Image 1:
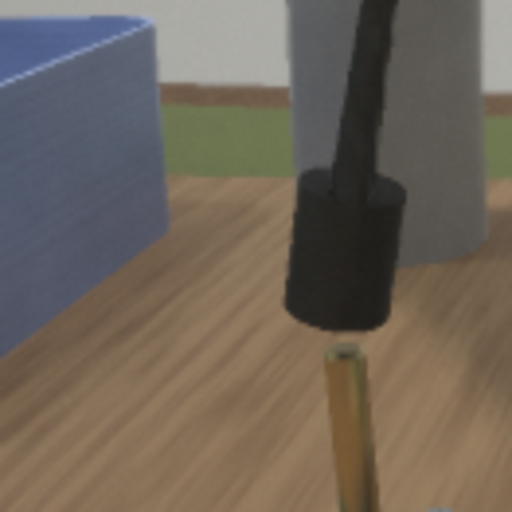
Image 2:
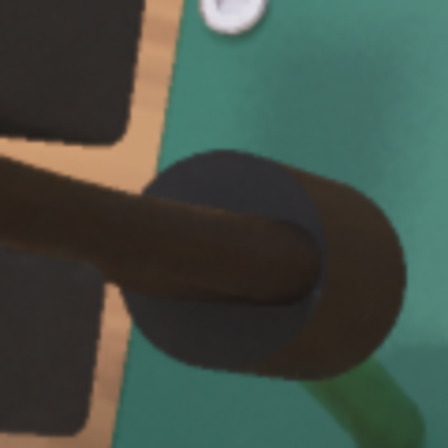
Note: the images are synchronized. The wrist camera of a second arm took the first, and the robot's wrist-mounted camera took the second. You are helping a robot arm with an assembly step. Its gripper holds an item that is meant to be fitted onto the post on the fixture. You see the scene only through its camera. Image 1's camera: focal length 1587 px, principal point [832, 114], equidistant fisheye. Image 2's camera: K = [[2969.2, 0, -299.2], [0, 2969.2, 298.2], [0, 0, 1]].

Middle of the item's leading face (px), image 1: [336, 310]
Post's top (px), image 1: [344, 347]
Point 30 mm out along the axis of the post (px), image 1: [328, 132]
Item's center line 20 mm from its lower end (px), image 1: [354, 174]
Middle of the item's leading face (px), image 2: [307, 279]
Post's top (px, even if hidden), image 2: [279, 305]
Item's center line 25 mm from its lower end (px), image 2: [184, 251]
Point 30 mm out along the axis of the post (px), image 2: [173, 187]
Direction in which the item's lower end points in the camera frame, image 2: [0.50, 0.07, 0.86]
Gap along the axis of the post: 4 mm
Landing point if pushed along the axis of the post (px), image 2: [320, 295]
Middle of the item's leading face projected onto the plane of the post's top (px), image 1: [338, 341]

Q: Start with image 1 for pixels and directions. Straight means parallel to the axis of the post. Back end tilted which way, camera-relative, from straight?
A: Toward the camera.

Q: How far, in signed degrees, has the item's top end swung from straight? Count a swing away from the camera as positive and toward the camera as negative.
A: -6°

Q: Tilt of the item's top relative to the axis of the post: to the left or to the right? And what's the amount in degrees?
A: 11° right

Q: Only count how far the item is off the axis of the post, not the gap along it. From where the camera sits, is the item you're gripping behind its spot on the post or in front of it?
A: Behind

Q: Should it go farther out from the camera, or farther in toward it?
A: Farther in toward the camera, 3 mm.
